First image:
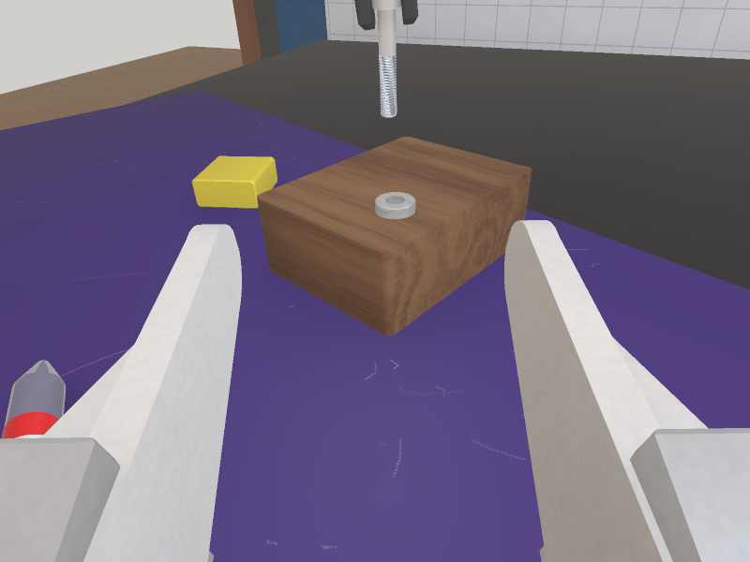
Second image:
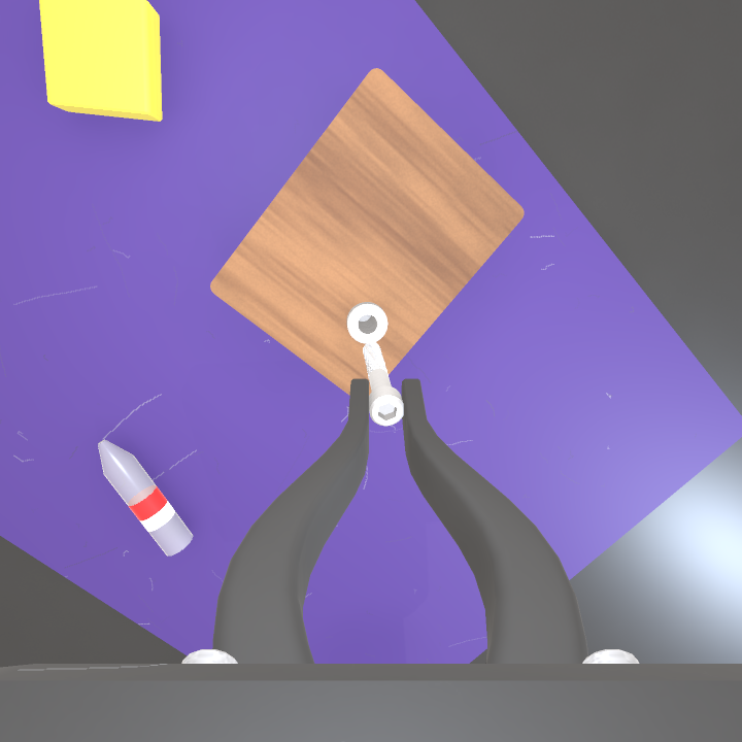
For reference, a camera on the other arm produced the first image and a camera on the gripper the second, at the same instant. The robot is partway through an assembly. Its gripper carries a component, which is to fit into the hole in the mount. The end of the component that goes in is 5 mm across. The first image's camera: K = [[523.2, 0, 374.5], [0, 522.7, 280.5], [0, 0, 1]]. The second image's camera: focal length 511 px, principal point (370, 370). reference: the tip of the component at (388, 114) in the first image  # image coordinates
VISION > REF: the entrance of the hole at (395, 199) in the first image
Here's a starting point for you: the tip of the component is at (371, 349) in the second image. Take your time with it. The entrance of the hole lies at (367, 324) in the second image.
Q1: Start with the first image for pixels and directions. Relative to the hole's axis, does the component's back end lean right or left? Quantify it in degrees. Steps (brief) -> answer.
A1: Tip at (388, 114)
30 mm back along its center line: (386, 5)
If it were straight, that would be at (386, 2)
The difference has a component of 0.1 px left
At about 3.75 px/mm, that's 0.1 / 3.75 = 0.0 mm
Its back end leans asin(0.0 / 30) = 0° that way
So: 0°

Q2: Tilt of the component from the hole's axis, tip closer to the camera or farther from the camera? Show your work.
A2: If it were straight, the component would be seen about 74° from end-on
It's seen about 65° from end-on
Its back end leans 74 - 65 = 9° closer to the camera, so its tip points farther from the camera
So: Farther
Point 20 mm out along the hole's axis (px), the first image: (394, 141)
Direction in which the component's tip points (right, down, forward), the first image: [0.04, 0.74, 0.67]
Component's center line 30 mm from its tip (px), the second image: (384, 401)
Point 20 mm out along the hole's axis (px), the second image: (373, 337)
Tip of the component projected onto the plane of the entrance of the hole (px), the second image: (363, 328)
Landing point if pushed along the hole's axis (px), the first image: (390, 201)

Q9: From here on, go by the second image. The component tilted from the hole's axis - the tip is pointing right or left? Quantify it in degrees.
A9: 0°
